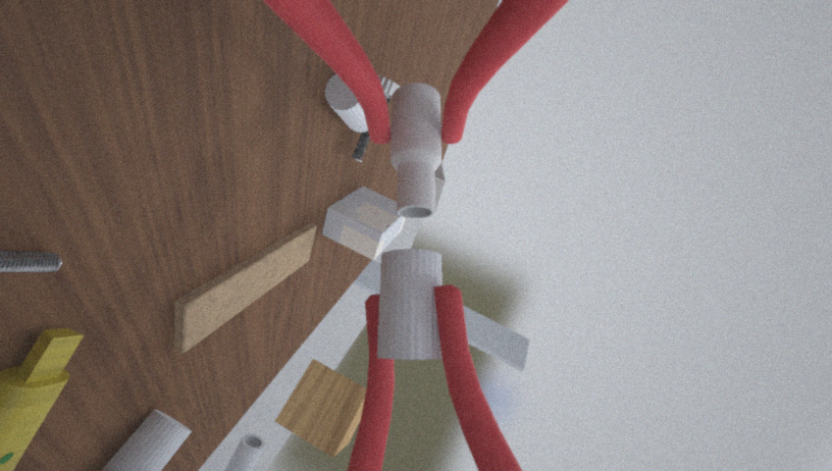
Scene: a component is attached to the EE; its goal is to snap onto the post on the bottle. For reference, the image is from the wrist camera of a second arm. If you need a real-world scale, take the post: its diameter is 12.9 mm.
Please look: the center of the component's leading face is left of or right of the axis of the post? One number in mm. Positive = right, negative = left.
-1.4

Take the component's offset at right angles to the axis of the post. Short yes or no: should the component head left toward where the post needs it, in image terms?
No

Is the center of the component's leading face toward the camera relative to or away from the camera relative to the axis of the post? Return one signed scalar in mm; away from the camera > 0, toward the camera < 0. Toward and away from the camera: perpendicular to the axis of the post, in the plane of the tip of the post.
-2.6

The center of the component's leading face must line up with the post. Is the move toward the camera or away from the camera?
away

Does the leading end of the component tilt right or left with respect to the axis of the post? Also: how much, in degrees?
right, 1 deg

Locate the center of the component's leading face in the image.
(411, 255)

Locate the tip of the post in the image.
(415, 212)

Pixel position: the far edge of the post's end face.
(415, 219)

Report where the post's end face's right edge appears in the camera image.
(435, 212)

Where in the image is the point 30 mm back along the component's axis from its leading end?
(409, 357)

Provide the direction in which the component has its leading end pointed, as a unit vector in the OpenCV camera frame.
[0.01, -0.96, 0.27]

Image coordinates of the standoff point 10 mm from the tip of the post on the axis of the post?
(415, 241)

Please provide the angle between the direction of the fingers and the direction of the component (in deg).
9 deg

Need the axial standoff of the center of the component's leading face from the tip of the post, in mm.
15.2 mm

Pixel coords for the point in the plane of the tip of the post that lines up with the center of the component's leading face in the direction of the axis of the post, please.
(411, 210)

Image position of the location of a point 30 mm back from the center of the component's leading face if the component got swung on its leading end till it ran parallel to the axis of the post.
(411, 357)
